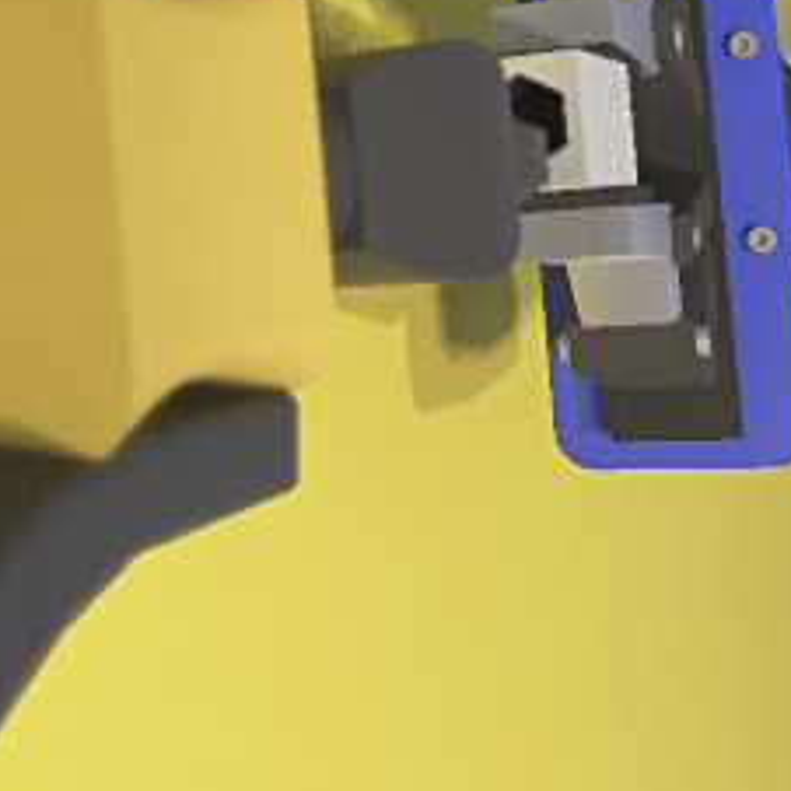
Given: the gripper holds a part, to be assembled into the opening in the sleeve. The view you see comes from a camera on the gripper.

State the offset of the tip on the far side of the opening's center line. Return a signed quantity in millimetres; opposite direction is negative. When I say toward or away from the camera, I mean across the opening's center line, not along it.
-1
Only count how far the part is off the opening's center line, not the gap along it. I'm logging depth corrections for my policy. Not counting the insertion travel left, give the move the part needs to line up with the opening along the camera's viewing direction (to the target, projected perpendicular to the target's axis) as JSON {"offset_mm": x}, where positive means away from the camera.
{"offset_mm": 1}
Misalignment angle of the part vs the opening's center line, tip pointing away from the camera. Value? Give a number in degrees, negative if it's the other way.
-2
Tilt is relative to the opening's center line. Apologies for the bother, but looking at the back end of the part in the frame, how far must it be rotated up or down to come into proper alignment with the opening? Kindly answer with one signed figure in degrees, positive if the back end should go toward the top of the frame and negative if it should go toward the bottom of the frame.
+2°
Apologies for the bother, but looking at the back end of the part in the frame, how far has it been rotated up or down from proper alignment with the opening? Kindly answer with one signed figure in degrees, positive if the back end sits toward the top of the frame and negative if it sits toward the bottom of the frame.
-2°
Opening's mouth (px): (522, 123)
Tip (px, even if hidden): (506, 160)
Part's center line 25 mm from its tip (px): (402, 166)
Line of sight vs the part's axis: 20°
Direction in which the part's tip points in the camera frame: [0.47, -0.03, 0.88]
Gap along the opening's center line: 6 mm
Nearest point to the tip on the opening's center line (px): (503, 120)
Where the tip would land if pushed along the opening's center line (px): (525, 160)
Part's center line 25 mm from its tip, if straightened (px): (412, 156)
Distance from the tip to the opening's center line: 4 mm
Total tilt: 3°
